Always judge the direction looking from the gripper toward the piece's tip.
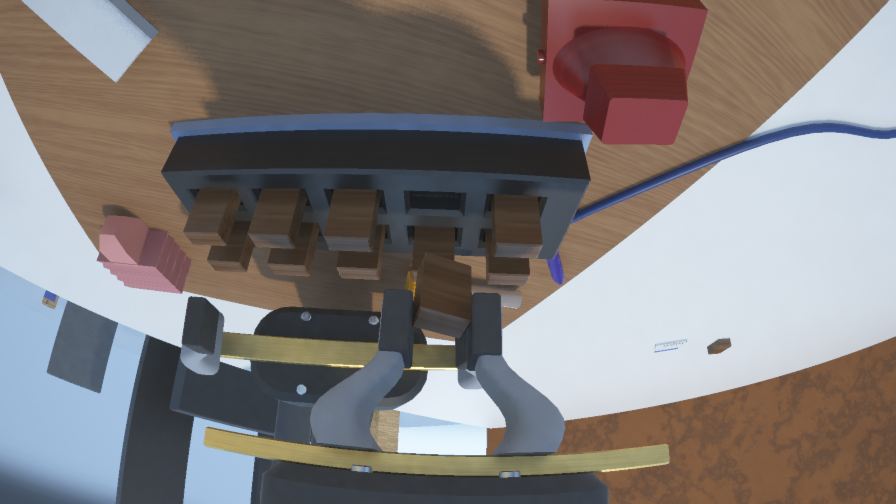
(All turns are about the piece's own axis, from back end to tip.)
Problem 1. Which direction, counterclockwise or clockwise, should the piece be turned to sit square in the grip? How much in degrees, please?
Counterclockwise, 18°
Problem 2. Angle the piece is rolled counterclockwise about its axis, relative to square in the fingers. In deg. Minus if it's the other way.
-18
